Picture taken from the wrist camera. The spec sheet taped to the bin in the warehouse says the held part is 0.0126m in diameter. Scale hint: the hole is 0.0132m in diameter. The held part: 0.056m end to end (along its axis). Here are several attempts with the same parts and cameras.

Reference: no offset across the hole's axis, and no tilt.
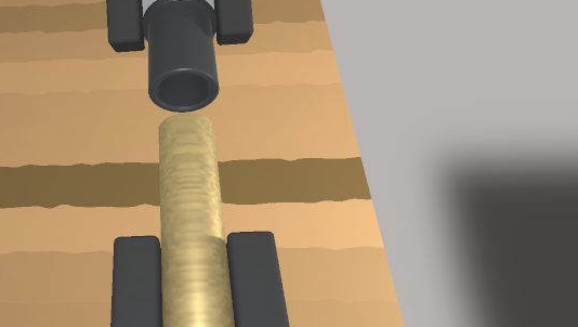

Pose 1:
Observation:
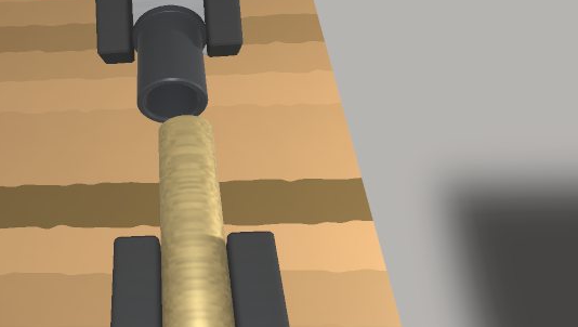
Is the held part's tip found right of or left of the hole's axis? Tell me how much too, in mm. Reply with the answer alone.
2.8 mm right

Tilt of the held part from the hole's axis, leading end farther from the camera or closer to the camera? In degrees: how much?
0 degrees

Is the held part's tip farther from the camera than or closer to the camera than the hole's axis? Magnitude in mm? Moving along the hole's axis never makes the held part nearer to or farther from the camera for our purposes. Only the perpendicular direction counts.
0.9 mm farther

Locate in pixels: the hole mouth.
(172, 103)

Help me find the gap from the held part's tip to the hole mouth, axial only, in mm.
8.1

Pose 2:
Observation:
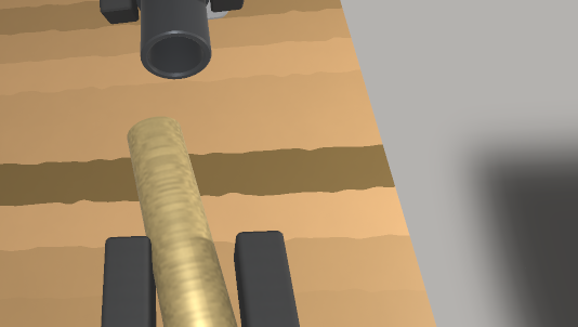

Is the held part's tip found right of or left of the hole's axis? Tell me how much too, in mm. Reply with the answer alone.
5.8 mm left

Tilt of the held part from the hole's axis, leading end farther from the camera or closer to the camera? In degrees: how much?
1 degree farther

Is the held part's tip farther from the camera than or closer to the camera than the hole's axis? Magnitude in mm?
6.5 mm farther

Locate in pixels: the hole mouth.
(175, 57)

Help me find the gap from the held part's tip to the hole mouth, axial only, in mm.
17.4

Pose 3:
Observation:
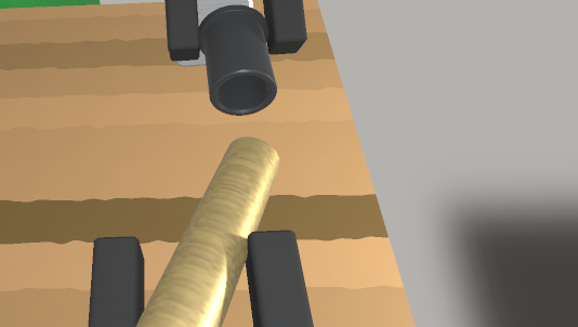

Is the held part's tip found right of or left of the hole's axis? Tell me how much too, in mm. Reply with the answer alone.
0.4 mm left

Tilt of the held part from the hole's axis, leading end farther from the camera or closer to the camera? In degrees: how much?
18 degrees farther

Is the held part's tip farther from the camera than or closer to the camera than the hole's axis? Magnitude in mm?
3.0 mm farther

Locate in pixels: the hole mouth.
(243, 94)

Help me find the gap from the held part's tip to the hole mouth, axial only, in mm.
17.9

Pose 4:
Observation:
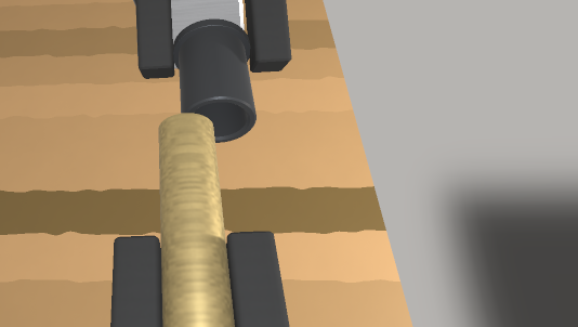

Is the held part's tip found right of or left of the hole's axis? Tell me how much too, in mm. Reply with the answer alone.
7.6 mm left

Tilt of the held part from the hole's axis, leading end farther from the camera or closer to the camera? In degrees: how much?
3 degrees closer

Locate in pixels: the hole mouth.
(218, 122)

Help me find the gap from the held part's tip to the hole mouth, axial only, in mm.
1.8
